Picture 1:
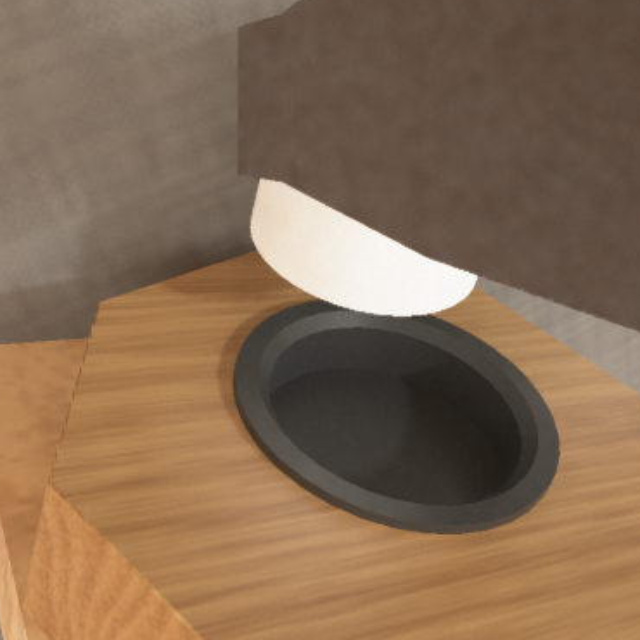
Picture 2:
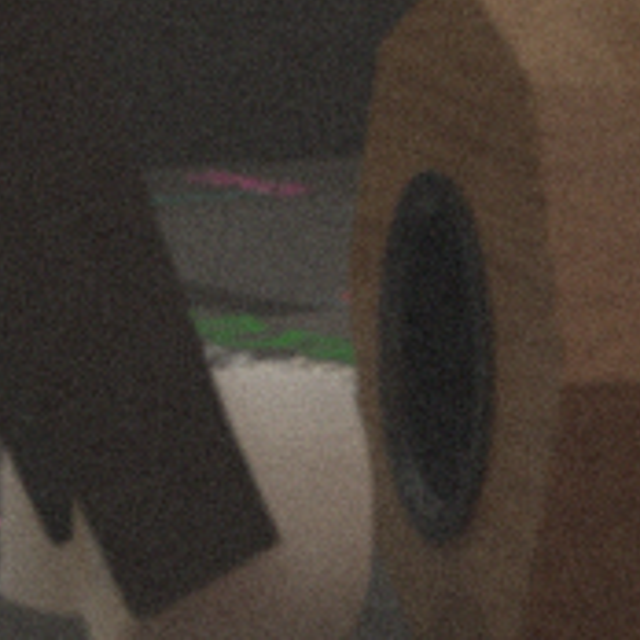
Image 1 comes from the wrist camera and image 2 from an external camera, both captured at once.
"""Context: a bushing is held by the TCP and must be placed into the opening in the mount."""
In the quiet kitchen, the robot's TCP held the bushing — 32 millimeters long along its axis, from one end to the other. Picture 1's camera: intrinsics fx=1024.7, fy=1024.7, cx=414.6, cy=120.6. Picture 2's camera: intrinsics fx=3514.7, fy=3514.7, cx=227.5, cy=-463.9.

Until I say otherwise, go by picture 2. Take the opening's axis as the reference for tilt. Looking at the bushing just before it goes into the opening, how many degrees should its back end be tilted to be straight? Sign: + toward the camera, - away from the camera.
-3°
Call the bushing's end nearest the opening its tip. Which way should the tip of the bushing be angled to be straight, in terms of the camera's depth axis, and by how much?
Toward the camera, 3°
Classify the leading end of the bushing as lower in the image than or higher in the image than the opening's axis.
lower
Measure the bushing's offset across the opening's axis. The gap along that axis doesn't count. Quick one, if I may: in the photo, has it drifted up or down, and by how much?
Down, 21 mm
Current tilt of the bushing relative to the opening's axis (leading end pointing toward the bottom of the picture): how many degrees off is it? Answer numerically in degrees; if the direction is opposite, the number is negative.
1
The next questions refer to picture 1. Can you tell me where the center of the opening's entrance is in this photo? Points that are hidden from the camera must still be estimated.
(400, 396)
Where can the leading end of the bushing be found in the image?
(365, 242)
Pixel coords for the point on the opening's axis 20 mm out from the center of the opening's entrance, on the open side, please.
(438, 287)
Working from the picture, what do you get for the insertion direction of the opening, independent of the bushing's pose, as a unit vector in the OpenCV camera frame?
[-0.28, 0.89, 0.36]
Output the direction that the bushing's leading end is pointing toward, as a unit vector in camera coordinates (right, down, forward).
[-0.25, 0.88, 0.41]
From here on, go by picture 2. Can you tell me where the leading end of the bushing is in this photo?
(326, 511)
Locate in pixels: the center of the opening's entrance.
(427, 354)
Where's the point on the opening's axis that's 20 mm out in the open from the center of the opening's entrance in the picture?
(289, 355)
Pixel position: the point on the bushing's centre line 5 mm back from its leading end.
(292, 511)
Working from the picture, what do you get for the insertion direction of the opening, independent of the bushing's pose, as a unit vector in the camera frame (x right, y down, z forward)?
[0.97, 0.05, 0.24]
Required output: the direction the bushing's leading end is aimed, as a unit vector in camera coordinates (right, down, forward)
[0.96, 0.08, 0.28]
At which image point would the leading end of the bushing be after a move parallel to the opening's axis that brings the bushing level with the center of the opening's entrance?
(422, 509)
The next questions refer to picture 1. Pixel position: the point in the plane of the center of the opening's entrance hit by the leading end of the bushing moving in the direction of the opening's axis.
(343, 312)
